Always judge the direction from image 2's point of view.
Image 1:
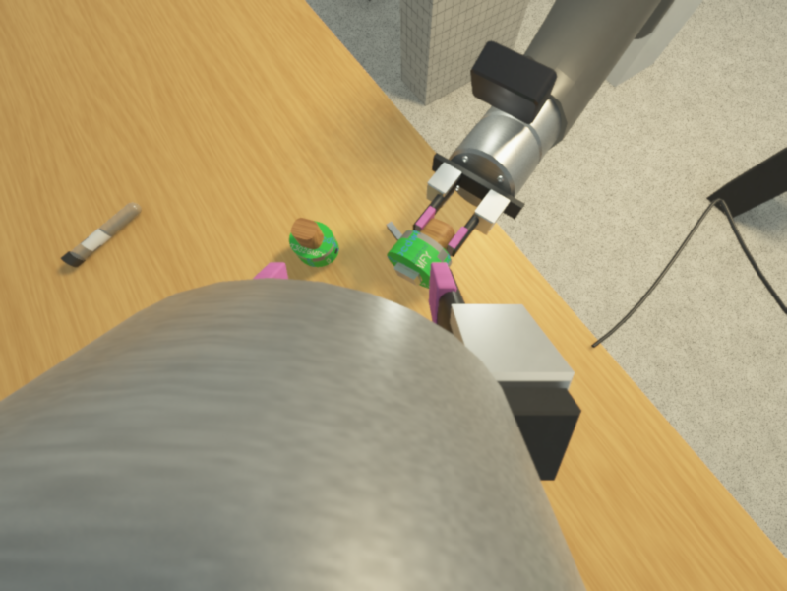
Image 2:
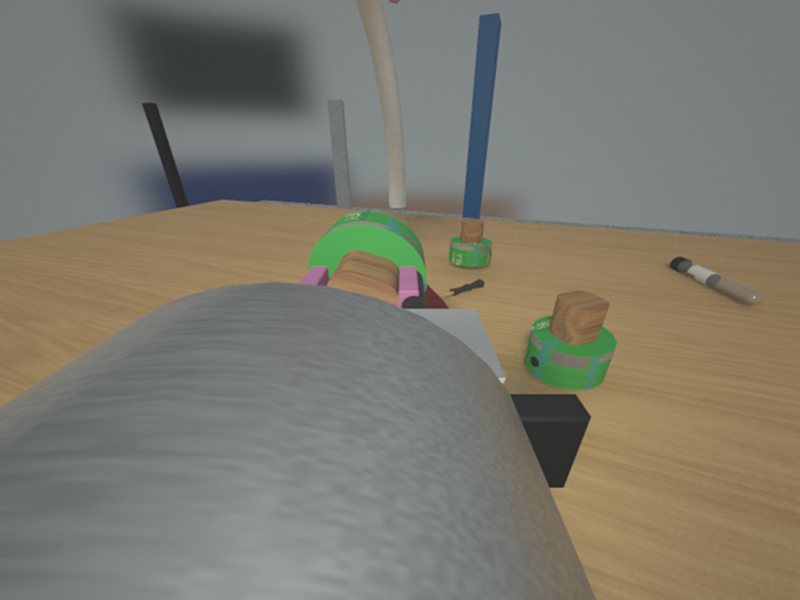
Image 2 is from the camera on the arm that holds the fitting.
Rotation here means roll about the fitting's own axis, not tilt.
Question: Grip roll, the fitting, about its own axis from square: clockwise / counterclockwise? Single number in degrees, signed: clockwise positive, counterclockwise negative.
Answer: +18.5
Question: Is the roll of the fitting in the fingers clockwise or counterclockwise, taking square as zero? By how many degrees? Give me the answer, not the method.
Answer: Clockwise, 18.5°
